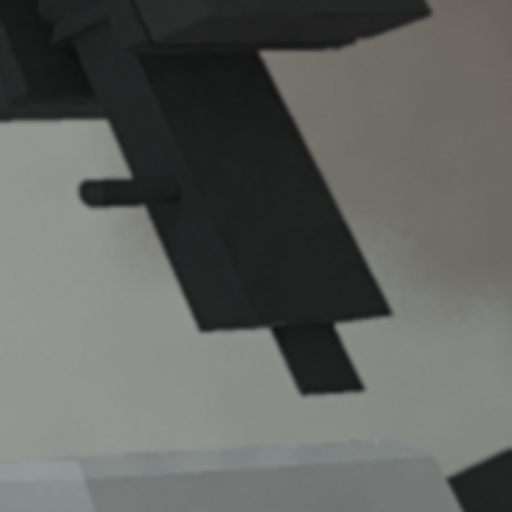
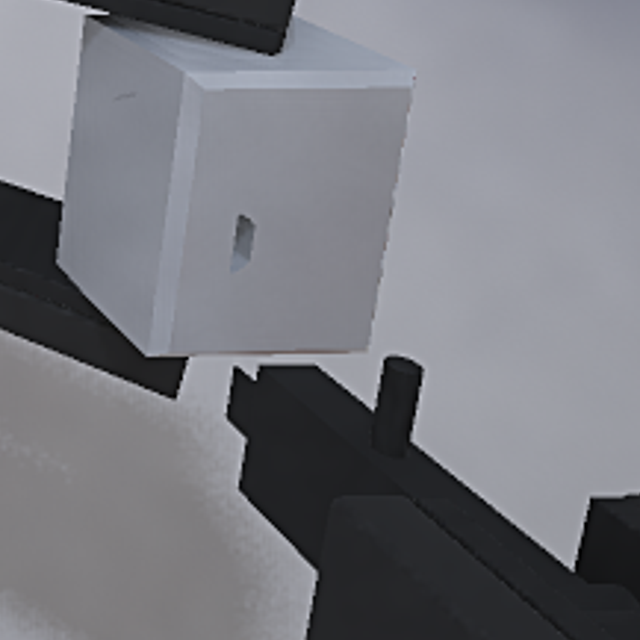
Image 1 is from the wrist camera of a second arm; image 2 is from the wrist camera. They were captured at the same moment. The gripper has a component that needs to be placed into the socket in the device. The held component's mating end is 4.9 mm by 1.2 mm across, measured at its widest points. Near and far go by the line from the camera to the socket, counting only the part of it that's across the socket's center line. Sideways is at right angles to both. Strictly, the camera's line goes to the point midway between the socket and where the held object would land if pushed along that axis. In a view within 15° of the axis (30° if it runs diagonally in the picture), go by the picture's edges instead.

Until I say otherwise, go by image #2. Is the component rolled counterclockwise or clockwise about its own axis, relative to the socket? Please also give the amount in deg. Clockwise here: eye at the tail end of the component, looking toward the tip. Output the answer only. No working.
clockwise, 1°

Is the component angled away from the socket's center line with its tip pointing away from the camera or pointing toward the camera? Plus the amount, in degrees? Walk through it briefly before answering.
Tip at (236, 391)
10 mm back along its center line: (326, 473)
If it were straight, that would be at (326, 474)
The difference has a component of 0.6 px toward the camera
At about 11.72 px/mm, that's 0.6 / 11.72 = 0.1 mm
Its tail end leans asin(0.1 / 10) = 1° that way, so its tip points away from the camera
Answer: away, 1°
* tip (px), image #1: (328, 394)
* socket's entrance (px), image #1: (191, 451)
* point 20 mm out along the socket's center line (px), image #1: (74, 165)
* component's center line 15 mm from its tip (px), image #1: (228, 183)
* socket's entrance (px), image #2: (243, 243)
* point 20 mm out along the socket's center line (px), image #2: (444, 392)
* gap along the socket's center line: 3.0 mm
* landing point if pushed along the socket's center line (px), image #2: (212, 369)
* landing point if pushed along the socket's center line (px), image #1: (350, 441)
